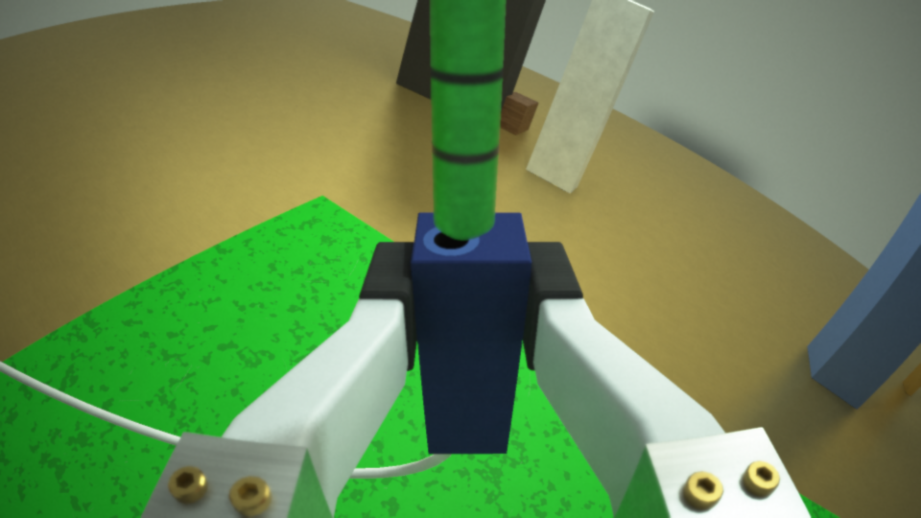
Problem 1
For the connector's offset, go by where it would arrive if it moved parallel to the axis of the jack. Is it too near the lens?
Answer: Yes
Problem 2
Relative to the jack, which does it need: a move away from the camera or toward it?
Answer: away
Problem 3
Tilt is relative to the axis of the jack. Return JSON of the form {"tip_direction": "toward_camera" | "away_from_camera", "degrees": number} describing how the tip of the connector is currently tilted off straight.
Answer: {"tip_direction": "away_from_camera", "degrees": 2}
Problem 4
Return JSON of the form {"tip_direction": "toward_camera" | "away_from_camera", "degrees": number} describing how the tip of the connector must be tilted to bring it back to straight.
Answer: {"tip_direction": "toward_camera", "degrees": 2}
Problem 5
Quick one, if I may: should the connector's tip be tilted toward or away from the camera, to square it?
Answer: Toward
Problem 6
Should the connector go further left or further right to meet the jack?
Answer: left
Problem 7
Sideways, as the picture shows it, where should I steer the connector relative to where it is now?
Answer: Further left
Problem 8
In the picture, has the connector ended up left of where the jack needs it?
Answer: No
